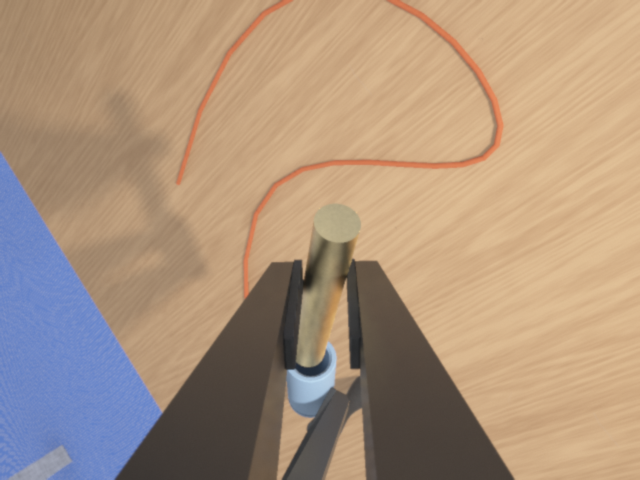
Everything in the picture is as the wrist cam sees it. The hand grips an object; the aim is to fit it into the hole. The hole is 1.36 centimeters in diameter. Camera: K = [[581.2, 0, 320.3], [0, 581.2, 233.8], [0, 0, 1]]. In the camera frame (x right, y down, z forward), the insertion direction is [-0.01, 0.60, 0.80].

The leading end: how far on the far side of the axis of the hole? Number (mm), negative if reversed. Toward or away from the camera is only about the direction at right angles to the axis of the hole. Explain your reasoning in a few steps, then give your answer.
Leading end at (308, 351), hole at (310, 357)
Gap along the axis ≈ 8.0 mm
Pushed straight in, it lands at (308, 361)
Its miss has a component of 3.7 px closer to the camera
Scale that way ≈ 2.6 px/mm
Offset = 3.7 / 2.6 = 1.4 mm
Answer: -1.4
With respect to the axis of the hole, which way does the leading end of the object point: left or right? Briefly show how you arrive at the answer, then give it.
Leading end at (308, 351)
50 mm back along its center line: (324, 279)
If it were straight, that would be at (307, 272)
The difference has a component of 17.0 px right
At about 3.62 px/mm, that's 17.0 / 3.62 = 4.7 mm
Its rear end leans asin(4.7 / 50) = 5° that way, so its leading end points left
Answer: Left
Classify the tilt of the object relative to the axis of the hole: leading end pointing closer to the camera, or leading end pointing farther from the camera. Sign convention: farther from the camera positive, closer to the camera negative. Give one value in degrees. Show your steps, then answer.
If it were straight, the object would be seen about 25° from end-on
It's seen about 23° from end-on
Its rear end leans 25 - 23 = 2° closer to the camera, so its leading end points farther from the camera
Answer: 2
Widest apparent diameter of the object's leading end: 33 px
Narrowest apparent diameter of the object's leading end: 30 px
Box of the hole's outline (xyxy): [291, 340, 329, 375]
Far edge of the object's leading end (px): (308, 336)
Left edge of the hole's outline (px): (291, 357)
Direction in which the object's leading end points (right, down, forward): [-0.11, 0.56, 0.82]
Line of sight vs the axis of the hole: 25 degrees
